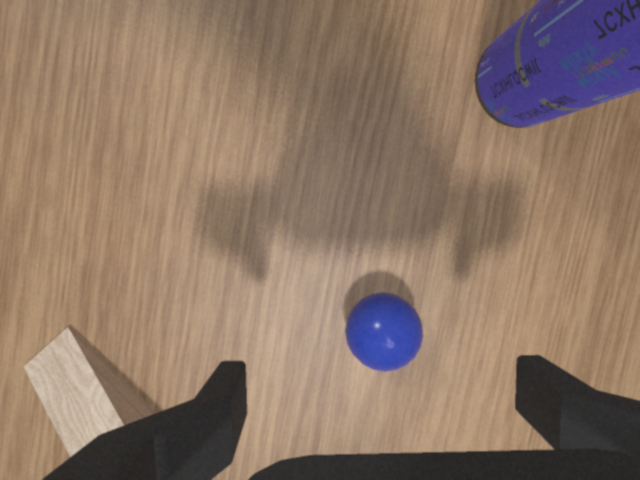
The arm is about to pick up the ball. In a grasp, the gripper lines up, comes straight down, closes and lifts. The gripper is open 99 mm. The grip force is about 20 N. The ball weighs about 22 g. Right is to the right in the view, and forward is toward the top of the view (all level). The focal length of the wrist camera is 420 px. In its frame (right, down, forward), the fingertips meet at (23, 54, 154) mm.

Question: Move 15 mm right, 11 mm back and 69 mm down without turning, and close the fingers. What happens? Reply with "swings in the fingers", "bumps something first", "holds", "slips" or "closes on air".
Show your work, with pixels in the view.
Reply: Open fingertips: (295, 350) and (480, 347)
Their height above the table: 24 mm
Way in: clear.
The fingers overlap it by 18 mm from their tips.
Width at the pads: 40 mm
Once gripped, the pads press on it about 10° from head-on.
Weight: about 22 g
Center of mass: (383, 331), 8 mm horizontally from the middle of where it's gripped
The pads can hold that.
Answer: holds
